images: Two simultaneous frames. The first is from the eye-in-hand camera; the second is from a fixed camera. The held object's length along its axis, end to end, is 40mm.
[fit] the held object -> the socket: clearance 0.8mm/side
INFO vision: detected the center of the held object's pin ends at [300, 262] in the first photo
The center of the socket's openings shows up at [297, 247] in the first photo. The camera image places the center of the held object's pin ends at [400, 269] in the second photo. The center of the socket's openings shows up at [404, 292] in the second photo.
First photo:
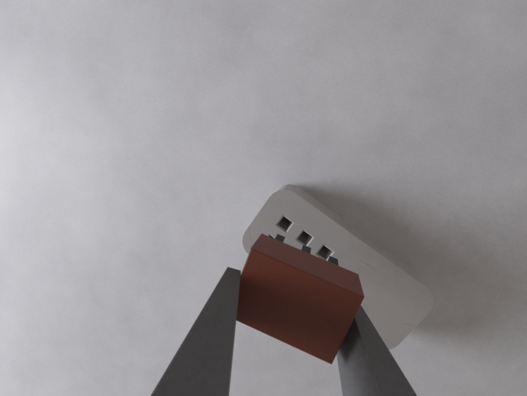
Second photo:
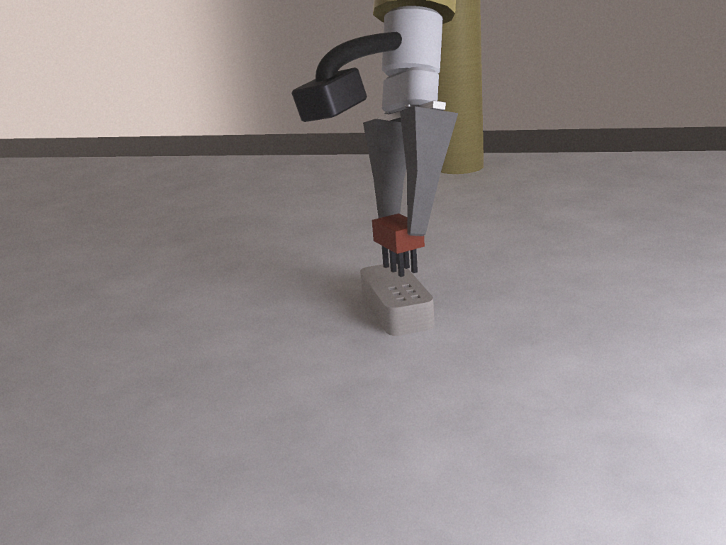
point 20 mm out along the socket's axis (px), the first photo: [293, 261]
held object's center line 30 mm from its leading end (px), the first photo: [294, 292]
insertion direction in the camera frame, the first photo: [0.18, -0.15, 0.97]
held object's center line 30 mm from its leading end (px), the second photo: [398, 234]
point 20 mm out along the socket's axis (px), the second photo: [402, 269]
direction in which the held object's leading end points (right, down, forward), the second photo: [0.07, 0.93, 0.37]
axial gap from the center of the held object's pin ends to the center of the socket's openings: 19 mm
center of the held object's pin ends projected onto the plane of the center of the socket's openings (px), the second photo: [401, 291]
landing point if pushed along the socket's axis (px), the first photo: [303, 248]

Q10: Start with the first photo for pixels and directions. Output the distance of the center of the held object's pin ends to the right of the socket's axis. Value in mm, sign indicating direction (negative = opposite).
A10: +3

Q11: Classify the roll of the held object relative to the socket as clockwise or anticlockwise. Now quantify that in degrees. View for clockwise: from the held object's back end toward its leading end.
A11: anticlockwise, 14°

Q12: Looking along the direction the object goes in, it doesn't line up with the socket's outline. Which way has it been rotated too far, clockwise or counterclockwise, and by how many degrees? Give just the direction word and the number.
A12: counterclockwise 14

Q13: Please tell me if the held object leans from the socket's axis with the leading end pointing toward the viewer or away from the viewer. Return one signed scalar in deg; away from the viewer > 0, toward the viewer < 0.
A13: 0

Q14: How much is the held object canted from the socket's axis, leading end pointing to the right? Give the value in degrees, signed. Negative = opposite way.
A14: 0

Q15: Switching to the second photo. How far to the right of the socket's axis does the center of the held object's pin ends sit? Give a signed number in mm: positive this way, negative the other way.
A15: -2

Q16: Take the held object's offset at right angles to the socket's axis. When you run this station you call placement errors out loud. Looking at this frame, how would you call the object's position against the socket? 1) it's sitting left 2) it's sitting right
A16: 1
